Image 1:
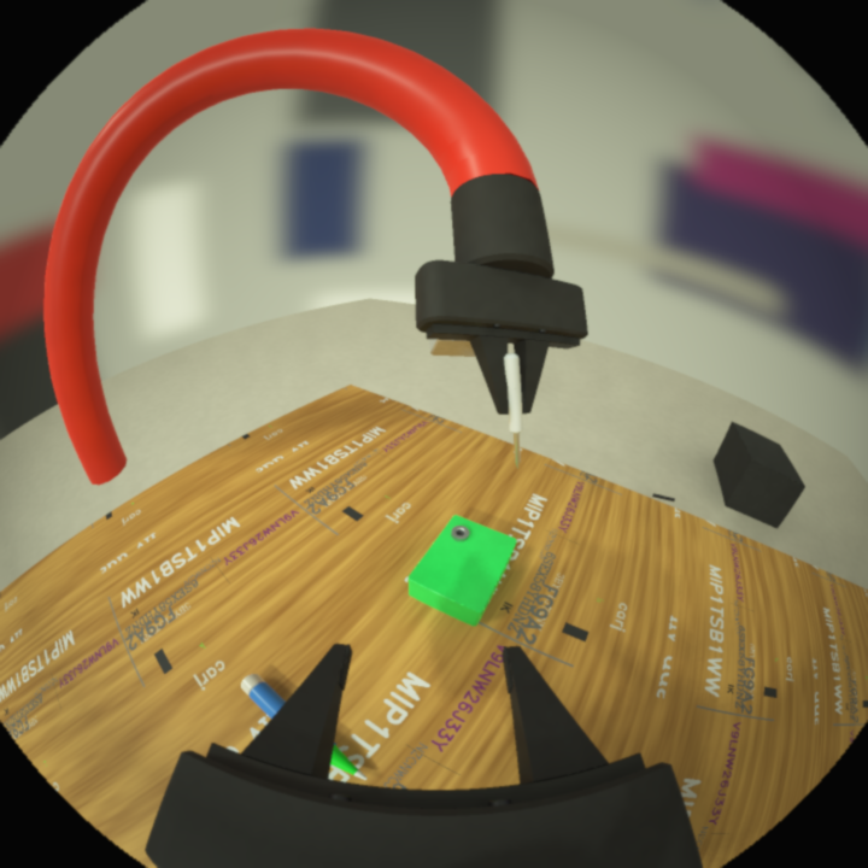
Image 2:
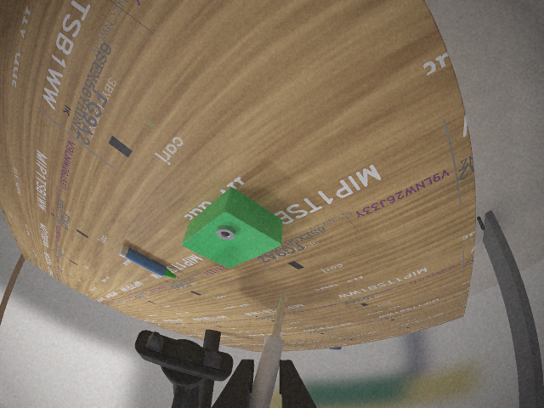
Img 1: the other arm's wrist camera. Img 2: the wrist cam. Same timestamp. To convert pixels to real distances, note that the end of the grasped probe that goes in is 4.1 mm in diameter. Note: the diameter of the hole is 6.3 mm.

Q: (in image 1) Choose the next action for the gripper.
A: Swing the grasped probe's back end 14° right and 6° toward the camera, pivoting on its leading end. Move the grasped probe 30 mm left and 33 mm toward the camera. Then guide it straight in.
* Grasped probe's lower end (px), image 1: [517, 468]
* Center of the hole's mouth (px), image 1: [460, 532]
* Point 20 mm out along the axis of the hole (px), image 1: [463, 513]
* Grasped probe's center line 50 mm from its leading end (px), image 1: [514, 400]
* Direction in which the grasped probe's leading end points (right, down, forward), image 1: [0.14, 0.92, 0.37]
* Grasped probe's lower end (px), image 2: [285, 290]
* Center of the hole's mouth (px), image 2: [225, 234]
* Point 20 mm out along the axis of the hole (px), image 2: [220, 259]
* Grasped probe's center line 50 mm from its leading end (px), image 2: [265, 379]
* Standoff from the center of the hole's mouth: 43 mm
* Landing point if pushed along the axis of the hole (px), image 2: [287, 228]
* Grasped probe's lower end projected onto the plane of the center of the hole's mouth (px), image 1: [506, 510]
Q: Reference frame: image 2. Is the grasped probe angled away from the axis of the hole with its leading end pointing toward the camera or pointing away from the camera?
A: Away
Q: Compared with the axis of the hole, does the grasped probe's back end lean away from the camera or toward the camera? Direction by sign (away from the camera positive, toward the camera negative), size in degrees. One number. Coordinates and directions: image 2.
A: -11
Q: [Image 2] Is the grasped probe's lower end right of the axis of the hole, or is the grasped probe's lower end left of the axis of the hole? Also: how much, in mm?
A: Right, 41 mm
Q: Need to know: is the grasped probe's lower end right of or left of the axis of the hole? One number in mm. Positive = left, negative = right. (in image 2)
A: -41
